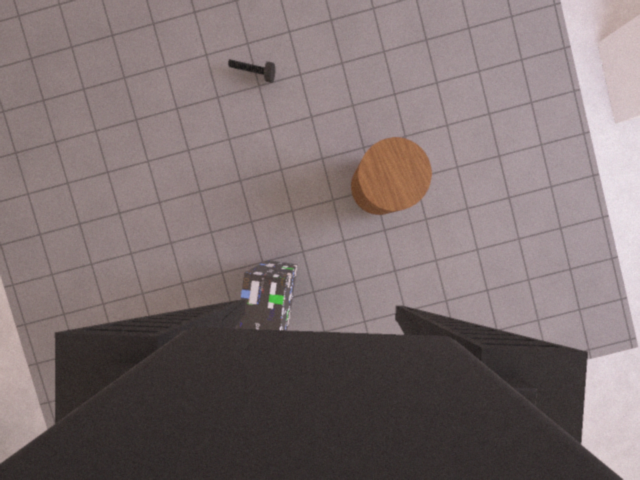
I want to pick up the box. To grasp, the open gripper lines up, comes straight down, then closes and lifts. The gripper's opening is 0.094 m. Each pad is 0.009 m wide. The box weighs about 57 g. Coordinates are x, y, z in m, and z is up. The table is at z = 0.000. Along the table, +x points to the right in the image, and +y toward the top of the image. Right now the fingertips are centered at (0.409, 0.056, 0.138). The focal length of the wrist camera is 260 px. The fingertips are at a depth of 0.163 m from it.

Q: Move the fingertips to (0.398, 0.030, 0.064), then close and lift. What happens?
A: A finger hits the box on the way in.

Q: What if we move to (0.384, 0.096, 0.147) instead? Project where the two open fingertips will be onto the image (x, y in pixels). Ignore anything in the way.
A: (196, 243) and (356, 249)

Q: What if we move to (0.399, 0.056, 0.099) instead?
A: (247, 292) and (368, 296)
